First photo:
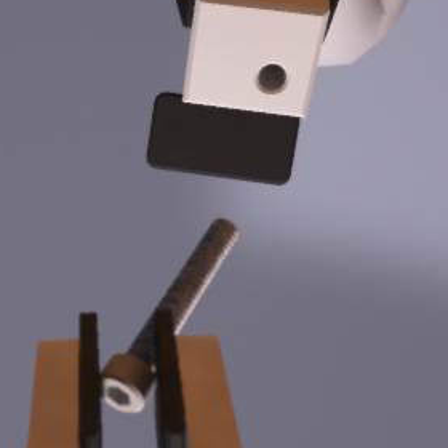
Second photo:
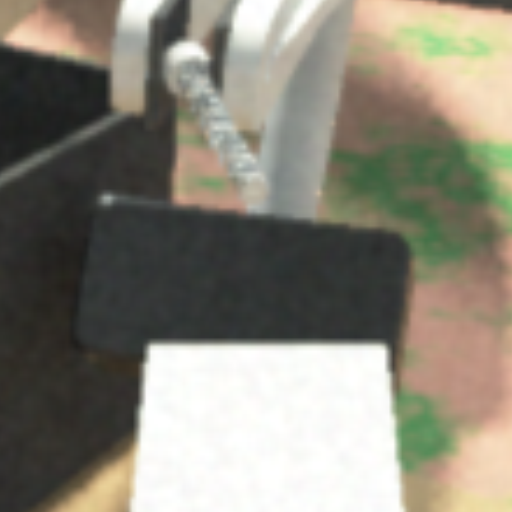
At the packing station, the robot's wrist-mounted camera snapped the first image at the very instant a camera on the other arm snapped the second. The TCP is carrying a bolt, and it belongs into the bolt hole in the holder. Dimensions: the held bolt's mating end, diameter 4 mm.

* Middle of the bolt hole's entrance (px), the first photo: (272, 78)
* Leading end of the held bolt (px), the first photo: (225, 229)
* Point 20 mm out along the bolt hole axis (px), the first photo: (269, 129)
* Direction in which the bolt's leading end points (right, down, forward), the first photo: [0.49, -0.67, 0.56]
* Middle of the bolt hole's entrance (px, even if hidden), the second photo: (307, 405)
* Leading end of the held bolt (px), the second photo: (254, 192)
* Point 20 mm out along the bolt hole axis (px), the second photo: (304, 310)
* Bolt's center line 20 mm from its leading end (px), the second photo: (205, 104)
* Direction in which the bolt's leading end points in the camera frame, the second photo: [0.32, 0.63, -0.71]
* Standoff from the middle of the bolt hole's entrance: 53.9 mm
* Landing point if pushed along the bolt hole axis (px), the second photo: (251, 419)
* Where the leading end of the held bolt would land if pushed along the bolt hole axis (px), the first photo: (242, 66)
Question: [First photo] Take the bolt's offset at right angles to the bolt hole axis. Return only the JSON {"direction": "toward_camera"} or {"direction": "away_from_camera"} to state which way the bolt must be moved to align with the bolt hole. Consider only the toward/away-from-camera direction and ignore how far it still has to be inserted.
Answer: {"direction": "away_from_camera"}
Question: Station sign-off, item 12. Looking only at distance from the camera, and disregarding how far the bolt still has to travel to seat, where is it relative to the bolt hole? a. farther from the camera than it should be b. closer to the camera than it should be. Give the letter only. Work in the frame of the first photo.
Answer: b
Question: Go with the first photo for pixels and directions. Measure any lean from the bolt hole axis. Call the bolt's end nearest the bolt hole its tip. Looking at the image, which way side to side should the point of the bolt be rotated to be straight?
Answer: Left
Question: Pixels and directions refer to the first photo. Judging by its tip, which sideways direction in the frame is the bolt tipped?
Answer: Right
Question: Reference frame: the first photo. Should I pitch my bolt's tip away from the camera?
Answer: Yes.
